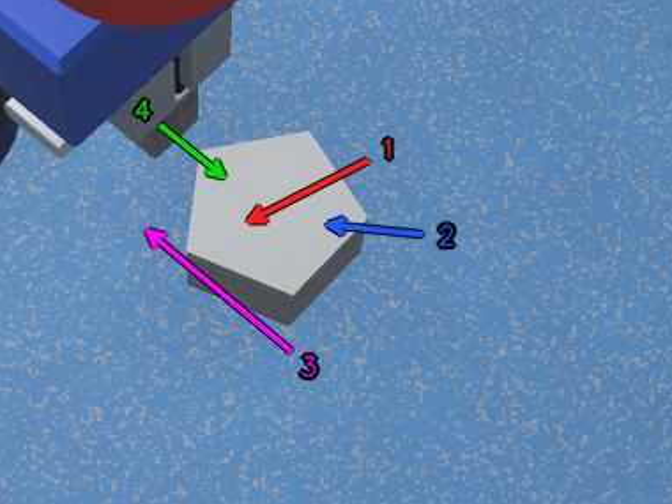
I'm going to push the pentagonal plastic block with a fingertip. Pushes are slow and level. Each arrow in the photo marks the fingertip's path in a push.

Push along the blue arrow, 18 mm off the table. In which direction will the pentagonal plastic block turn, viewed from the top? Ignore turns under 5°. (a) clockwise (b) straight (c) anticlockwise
b

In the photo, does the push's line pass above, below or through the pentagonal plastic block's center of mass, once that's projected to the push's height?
Through it

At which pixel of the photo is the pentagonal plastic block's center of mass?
[269, 225]

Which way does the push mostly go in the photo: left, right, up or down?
left

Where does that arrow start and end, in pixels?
From [421, 234] to [328, 224]
